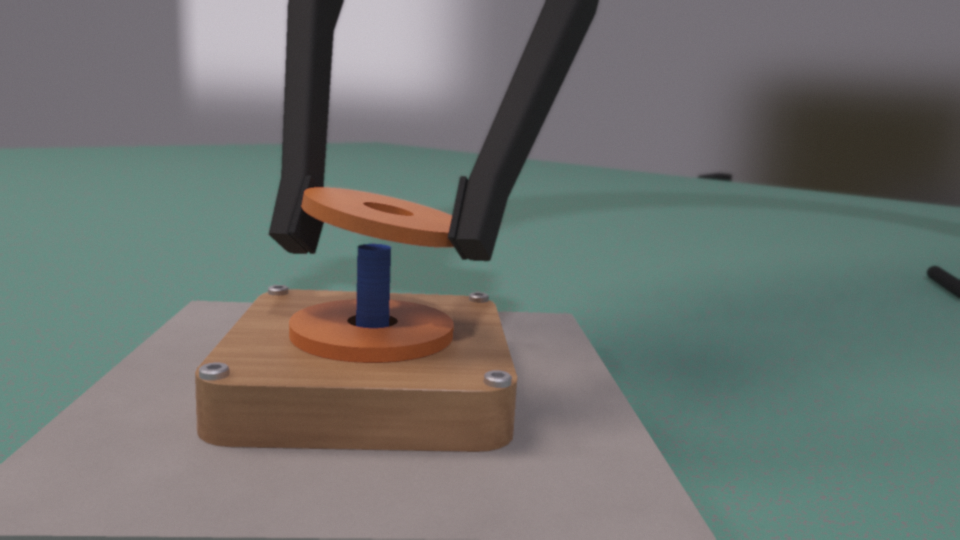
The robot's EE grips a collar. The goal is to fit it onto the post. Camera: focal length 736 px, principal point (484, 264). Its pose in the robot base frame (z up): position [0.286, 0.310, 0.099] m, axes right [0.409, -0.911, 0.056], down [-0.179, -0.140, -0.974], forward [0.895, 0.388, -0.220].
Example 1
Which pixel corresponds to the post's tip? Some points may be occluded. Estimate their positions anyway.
(374, 247)

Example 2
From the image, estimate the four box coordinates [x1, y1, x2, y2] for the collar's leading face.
[301, 201, 465, 247]

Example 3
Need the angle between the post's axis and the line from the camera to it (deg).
78 deg

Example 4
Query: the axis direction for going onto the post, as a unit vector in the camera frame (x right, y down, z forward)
[-0.06, 0.97, 0.22]

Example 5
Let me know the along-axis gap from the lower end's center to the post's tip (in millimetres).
6.6 mm

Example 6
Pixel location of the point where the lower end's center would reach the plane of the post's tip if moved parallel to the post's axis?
(384, 246)

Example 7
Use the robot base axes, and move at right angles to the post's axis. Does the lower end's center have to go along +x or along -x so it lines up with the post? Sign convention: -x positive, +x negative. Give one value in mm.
2.4

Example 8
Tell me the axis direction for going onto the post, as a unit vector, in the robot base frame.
[0.00, 0.00, -1.00]

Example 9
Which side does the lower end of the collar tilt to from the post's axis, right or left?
left

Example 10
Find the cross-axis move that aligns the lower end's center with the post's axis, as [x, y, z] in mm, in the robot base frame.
[-2.4, 1.9, 0.0]
